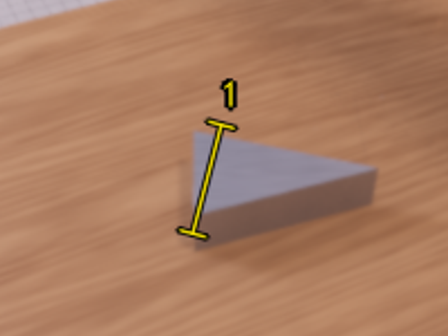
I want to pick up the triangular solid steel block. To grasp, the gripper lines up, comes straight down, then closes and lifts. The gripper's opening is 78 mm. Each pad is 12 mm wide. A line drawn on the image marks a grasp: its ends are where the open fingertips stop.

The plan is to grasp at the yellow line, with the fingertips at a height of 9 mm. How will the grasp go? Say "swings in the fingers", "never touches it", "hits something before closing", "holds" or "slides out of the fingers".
hits something before closing
